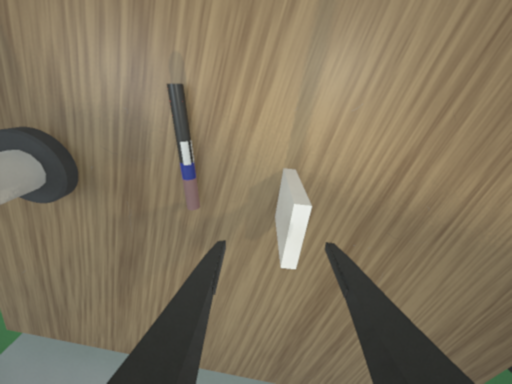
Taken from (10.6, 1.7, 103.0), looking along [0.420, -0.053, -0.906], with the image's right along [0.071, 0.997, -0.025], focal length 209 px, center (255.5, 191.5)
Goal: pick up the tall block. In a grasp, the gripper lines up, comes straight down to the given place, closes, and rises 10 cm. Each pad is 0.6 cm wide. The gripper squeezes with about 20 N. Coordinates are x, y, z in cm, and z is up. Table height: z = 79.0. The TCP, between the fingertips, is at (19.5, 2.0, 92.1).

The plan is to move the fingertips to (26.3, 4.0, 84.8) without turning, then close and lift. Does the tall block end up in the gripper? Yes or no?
No

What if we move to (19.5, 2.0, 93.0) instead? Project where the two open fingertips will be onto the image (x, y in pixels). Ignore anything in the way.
(223, 253) and (329, 255)

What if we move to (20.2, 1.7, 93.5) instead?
(219, 268) and (325, 270)

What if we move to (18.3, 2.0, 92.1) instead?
(223, 229) and (326, 231)

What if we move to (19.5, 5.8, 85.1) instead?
(276, 194) and (345, 195)

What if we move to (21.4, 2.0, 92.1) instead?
(229, 266) and (322, 268)

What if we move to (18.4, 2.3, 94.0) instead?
(222, 249) and (340, 251)

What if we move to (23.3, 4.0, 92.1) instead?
(260, 285) and (350, 287)
